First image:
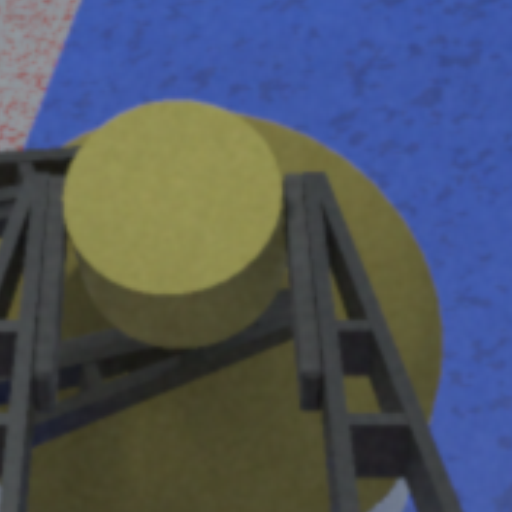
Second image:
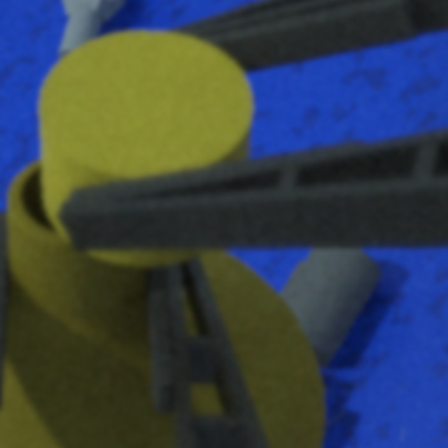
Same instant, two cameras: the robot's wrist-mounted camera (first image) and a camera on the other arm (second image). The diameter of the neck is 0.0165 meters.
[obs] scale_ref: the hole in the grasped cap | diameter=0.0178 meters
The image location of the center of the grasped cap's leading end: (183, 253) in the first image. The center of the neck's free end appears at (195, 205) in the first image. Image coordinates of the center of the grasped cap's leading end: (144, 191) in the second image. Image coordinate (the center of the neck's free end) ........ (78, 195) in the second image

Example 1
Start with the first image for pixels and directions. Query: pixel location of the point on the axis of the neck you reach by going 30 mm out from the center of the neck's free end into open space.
(196, 63)
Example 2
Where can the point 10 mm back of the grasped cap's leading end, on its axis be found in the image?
(175, 211)
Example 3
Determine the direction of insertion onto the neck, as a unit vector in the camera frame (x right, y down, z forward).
[0.05, 0.51, 0.86]
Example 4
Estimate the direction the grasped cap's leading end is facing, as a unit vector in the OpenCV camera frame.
[0.14, 0.50, 0.85]
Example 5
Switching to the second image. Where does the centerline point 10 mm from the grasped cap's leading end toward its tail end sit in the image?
(145, 126)
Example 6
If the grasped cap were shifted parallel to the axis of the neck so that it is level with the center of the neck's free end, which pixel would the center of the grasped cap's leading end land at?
(143, 217)
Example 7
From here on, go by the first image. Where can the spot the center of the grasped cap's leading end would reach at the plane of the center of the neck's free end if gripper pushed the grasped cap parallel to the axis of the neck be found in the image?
(183, 269)
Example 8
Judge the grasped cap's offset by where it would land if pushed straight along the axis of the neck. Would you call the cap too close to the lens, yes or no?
Yes
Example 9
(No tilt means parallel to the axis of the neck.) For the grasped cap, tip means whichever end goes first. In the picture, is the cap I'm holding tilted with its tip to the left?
No
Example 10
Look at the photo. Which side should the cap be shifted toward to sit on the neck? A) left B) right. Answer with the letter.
B
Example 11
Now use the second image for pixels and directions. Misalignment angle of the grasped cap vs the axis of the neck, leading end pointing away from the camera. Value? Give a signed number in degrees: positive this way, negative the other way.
5
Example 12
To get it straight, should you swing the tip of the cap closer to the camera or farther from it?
closer
